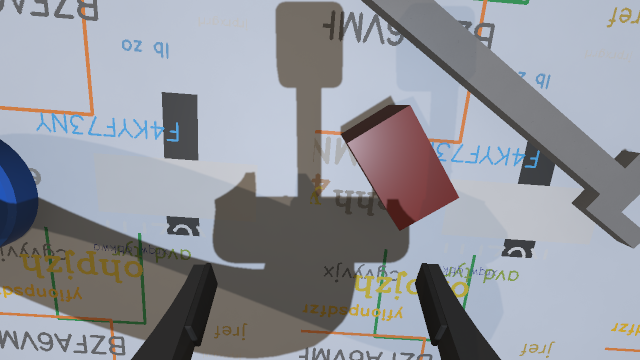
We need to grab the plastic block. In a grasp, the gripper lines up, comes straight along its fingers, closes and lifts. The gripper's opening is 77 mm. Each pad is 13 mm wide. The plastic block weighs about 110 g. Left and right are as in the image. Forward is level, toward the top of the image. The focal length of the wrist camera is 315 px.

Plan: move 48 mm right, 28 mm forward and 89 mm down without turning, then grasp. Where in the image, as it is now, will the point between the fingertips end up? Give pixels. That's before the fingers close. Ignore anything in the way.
(391, 160)

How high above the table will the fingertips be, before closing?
24 mm

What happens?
It's held firmly, and lifts cleanly.

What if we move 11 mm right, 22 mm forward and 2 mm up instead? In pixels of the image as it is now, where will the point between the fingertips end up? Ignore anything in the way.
(346, 219)

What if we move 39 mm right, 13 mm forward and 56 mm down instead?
(389, 197)
